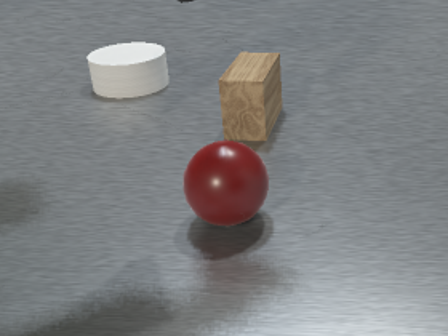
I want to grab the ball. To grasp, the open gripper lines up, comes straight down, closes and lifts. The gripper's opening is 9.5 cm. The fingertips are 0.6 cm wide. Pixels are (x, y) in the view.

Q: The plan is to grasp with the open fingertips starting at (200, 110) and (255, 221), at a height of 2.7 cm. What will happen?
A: It slips out of the fingers as they lift.
